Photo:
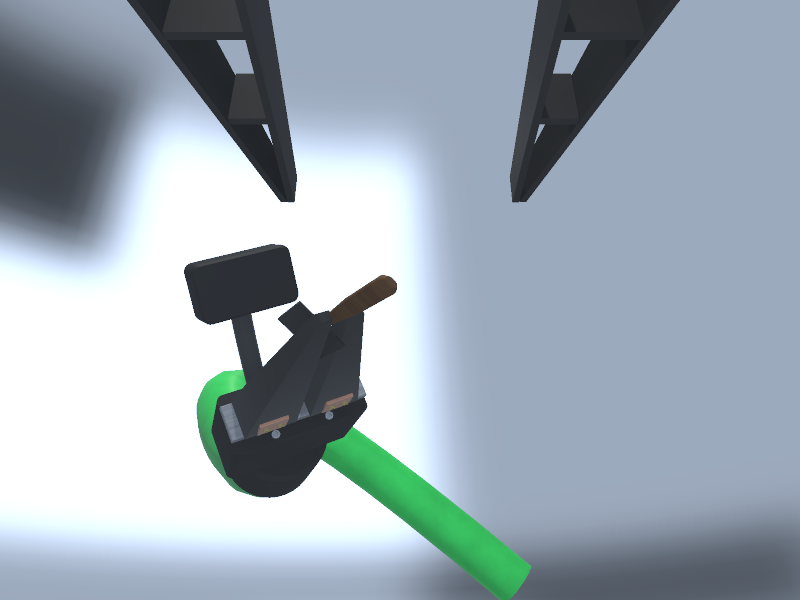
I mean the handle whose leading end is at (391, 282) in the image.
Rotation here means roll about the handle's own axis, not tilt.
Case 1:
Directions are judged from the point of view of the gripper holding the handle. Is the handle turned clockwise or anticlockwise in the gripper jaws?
Clockwise
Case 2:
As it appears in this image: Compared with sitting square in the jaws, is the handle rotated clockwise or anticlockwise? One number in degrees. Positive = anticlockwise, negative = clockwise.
30
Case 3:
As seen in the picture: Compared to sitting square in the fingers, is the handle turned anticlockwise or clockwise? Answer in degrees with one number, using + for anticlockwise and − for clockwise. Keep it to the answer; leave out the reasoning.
30
